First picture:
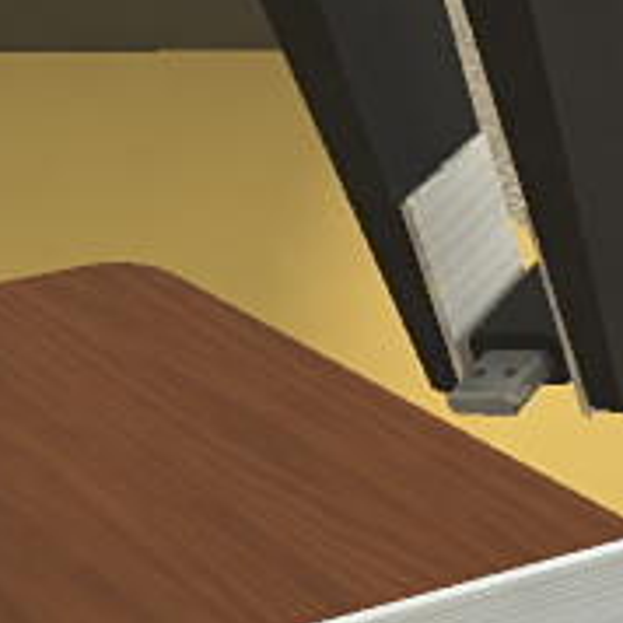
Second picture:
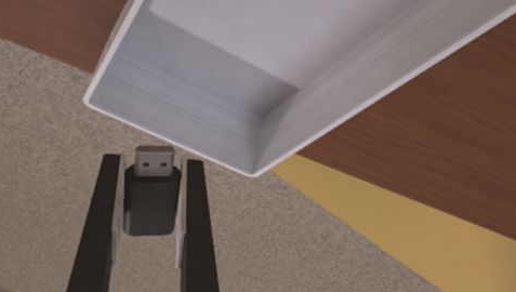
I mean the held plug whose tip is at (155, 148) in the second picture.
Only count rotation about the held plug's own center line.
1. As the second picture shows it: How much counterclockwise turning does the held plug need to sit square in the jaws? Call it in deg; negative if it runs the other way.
-6
